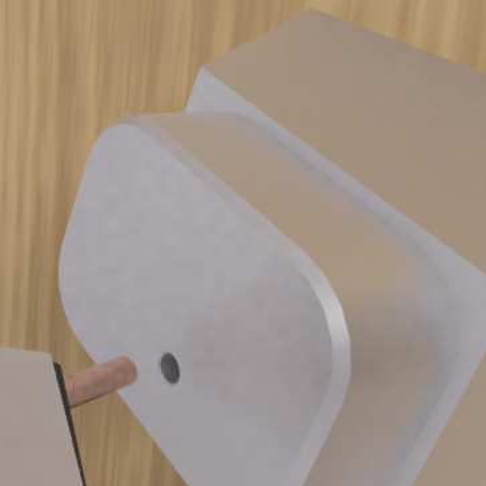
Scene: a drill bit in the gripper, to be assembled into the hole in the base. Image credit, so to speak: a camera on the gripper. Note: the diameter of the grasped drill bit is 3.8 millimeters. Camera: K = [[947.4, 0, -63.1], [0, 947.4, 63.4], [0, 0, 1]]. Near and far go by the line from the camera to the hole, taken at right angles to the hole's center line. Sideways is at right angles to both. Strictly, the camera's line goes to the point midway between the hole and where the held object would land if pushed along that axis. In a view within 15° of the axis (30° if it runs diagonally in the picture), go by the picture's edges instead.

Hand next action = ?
Tilt the drill bit's back end 6.8° toward the top of the picture and 12.6° further from the camera, pivoting on its leading end. Move the drill bit 1 mm toward the bottom of the picture. Then push it straight in.

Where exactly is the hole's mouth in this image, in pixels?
(168, 368)

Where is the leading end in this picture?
(127, 369)

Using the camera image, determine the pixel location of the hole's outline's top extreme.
(164, 353)

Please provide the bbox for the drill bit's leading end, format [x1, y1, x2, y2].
[116, 355, 139, 384]

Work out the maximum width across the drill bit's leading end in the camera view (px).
30

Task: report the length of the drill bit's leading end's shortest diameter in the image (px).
21

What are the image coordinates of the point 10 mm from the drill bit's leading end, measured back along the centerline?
(77, 388)

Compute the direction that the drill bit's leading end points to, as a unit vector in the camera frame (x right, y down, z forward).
[0.76, -0.04, 0.65]

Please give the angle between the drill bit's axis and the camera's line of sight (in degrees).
42.4

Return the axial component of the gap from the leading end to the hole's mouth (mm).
7

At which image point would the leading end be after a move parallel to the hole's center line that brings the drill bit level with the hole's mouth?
(166, 362)

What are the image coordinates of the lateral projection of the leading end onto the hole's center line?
(129, 375)
